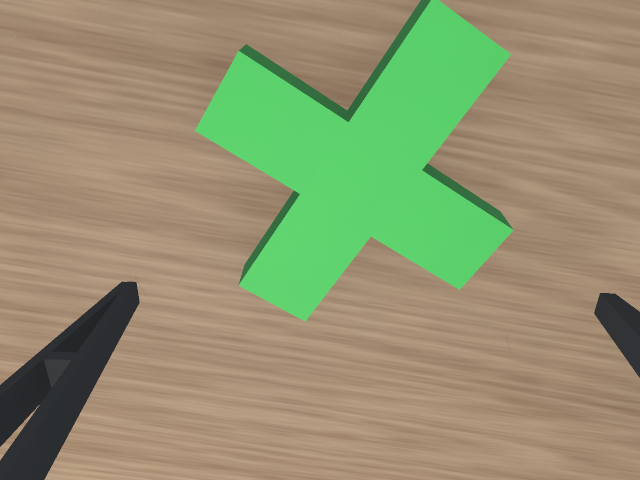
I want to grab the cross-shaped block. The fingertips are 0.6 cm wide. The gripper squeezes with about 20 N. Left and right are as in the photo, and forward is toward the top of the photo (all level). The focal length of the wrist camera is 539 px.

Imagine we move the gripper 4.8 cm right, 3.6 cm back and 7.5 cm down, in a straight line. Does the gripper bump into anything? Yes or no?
Yes

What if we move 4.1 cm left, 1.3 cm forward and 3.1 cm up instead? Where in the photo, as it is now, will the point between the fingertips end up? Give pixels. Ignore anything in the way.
(150, 327)

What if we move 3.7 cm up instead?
(378, 411)

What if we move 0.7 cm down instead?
(365, 282)

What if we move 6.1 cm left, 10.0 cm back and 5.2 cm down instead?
(200, 433)
